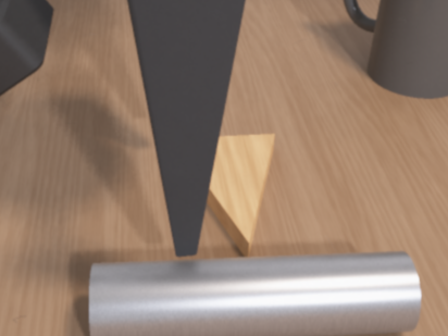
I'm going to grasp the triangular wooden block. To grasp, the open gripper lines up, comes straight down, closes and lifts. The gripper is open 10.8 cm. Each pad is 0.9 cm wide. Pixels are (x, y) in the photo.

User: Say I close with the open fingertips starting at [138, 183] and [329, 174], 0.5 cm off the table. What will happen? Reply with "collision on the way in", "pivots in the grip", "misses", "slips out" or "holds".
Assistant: holds
